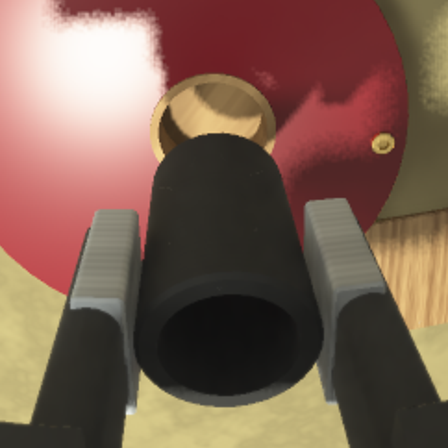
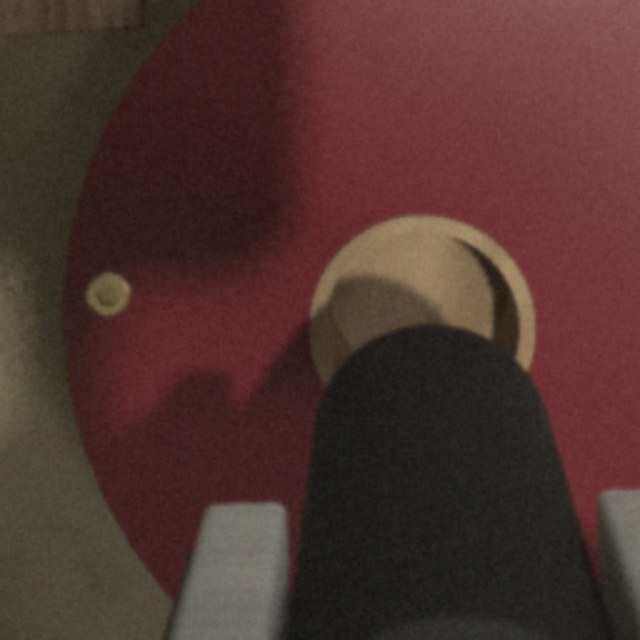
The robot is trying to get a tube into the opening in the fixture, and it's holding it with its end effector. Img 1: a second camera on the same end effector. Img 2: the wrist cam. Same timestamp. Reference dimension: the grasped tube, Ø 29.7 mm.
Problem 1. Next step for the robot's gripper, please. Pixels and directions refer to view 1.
It's lined up and straight, so push it straight in.
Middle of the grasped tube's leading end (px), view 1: [217, 190]
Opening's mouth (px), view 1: [213, 133]
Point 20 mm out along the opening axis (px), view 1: [215, 163]
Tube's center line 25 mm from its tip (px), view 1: [221, 247]
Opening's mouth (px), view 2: [422, 328]
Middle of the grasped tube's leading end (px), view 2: [431, 443]
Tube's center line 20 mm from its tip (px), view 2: [439, 537]
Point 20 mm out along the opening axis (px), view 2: [427, 387]
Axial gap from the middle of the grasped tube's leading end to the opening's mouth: 35.4 mm
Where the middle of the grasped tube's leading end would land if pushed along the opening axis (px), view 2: [422, 328]
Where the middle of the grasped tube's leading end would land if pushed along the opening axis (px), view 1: [213, 133]

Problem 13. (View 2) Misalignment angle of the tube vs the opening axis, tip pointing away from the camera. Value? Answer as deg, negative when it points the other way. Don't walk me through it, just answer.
0
